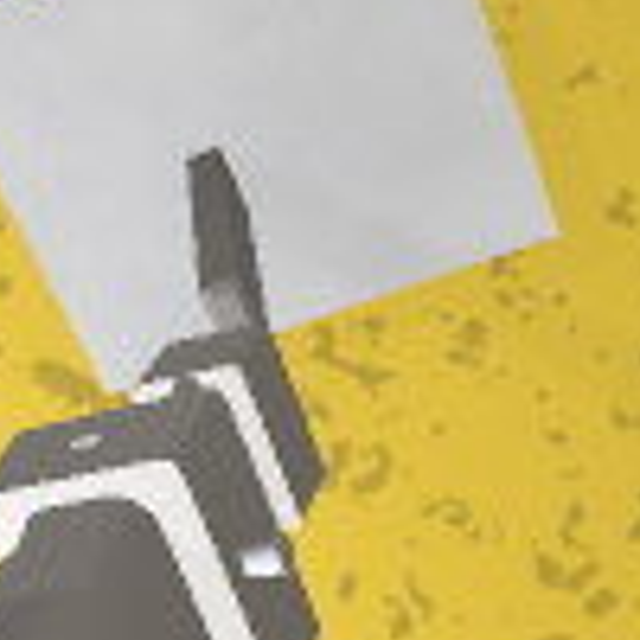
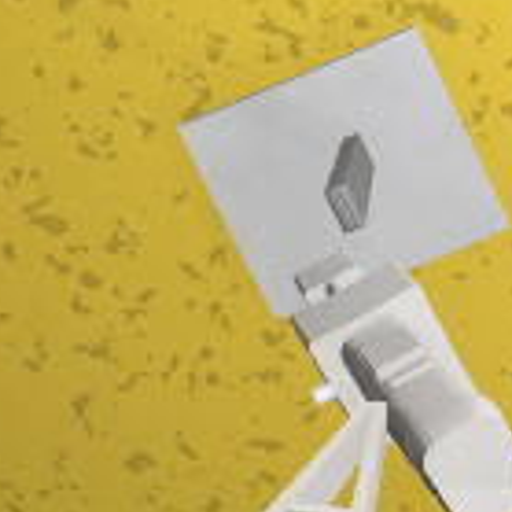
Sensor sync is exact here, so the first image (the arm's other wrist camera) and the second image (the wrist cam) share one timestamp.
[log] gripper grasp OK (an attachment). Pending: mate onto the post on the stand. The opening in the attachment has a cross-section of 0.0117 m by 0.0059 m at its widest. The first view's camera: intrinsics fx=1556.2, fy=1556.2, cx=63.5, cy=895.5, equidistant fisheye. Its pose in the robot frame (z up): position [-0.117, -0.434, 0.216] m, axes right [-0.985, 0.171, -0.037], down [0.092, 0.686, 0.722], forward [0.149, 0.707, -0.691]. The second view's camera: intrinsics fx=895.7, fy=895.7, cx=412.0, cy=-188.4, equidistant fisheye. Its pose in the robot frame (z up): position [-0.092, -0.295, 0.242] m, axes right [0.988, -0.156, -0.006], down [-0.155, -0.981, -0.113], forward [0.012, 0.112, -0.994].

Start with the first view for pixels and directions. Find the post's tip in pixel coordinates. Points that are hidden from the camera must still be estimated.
(237, 327)

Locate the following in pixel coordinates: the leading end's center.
(247, 409)

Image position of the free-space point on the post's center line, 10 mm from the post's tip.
(242, 366)

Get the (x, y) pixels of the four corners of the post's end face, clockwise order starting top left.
(205, 298), (236, 286), (268, 356), (237, 367)

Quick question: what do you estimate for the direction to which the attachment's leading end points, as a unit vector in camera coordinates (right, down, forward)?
[0.38, -0.70, 0.61]

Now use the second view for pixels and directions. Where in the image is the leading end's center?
(337, 297)

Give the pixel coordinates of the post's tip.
(344, 210)

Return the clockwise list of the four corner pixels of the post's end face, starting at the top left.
(326, 194), (342, 188), (361, 226), (345, 232)

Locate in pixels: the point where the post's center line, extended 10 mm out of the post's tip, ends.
(340, 226)

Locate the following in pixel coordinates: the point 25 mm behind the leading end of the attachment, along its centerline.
(379, 352)

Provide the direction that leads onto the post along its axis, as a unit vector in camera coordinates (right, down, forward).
[0.01, 0.11, 0.99]

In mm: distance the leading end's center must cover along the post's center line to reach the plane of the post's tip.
32.0 mm

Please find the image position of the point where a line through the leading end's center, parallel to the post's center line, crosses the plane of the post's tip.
(349, 238)

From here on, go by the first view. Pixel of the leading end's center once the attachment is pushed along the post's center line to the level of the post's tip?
(229, 275)

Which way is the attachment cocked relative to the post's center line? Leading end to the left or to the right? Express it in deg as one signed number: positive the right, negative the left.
20.5

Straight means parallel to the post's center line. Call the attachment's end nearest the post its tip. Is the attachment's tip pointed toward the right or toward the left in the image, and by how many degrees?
Toward the right, 20.5°

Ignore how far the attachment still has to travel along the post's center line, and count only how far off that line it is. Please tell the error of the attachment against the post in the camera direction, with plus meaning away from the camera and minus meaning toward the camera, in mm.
-6.6 mm

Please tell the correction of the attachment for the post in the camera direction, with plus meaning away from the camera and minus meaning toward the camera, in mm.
+6.6 mm

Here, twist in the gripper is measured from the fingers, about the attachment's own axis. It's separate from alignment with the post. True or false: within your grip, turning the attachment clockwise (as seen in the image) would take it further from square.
False

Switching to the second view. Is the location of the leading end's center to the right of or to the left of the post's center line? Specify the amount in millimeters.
Right, 2.5 mm

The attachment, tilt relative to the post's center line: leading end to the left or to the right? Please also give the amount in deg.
Left, 19.4 deg

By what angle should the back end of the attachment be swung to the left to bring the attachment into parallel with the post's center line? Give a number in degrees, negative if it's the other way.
19.4

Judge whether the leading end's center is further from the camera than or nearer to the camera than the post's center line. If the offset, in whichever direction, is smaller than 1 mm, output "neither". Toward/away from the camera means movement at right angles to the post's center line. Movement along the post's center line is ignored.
Further
